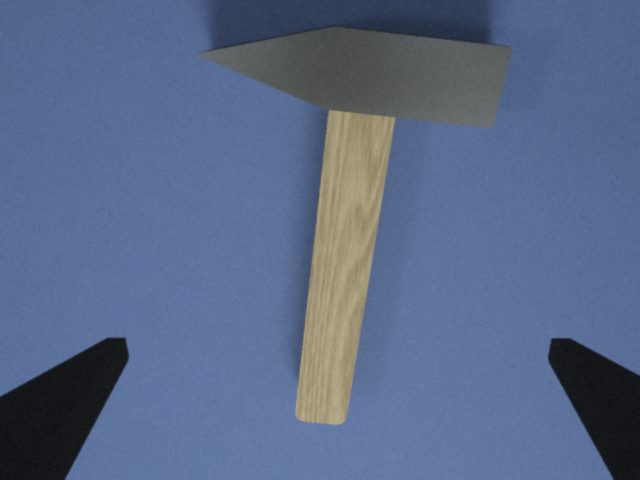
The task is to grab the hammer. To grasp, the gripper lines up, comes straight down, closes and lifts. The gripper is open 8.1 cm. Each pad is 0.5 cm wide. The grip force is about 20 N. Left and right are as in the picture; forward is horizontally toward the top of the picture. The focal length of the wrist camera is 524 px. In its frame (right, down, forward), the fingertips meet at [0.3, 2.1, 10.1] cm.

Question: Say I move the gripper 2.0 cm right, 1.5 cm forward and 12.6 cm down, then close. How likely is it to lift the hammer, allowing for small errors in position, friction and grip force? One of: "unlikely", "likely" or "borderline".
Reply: likely

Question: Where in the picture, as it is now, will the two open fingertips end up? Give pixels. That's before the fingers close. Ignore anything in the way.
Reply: [283, 130] and [486, 128]

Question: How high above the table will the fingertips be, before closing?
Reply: 1.3 cm

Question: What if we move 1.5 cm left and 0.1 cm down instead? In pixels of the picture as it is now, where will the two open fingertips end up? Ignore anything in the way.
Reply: [54, 341] and [468, 342]

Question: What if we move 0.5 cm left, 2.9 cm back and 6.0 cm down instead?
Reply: [192, 312] and [446, 312]
